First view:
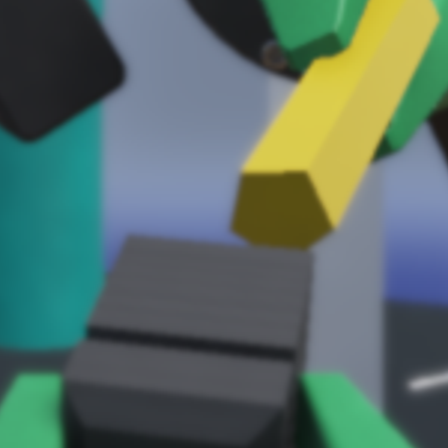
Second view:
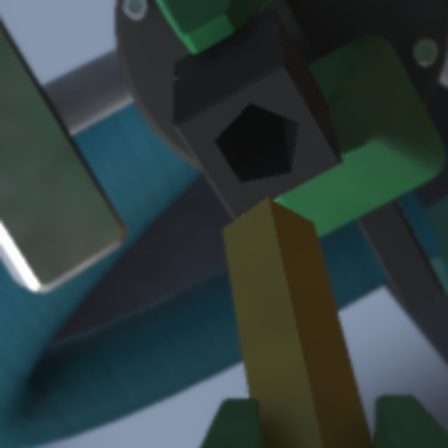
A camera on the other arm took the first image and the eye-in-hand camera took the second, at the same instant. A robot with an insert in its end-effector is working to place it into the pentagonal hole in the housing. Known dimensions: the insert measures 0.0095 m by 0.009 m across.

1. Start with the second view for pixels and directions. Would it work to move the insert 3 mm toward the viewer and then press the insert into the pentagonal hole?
Not yet. Tilt the insert's rear end 2.3° to the left and 7.0° toward the viewer, pivoting on its tip. Twist it 10.2° anticlockwise, as seen from its rear end. Then make that move, and push it straight in.
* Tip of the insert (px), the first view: (279, 214)
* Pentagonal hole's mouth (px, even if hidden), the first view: (217, 325)
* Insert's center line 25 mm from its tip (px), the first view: (337, 112)
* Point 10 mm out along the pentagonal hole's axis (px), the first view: (234, 267)
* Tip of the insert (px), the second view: (268, 238)
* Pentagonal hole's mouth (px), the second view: (259, 144)
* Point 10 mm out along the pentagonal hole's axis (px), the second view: (264, 180)
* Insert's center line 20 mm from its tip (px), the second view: (293, 357)
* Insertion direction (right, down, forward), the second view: [-0.02, -0.50, 0.87]
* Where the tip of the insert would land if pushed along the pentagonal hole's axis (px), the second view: (259, 170)
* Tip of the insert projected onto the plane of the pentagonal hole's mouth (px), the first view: (253, 311)
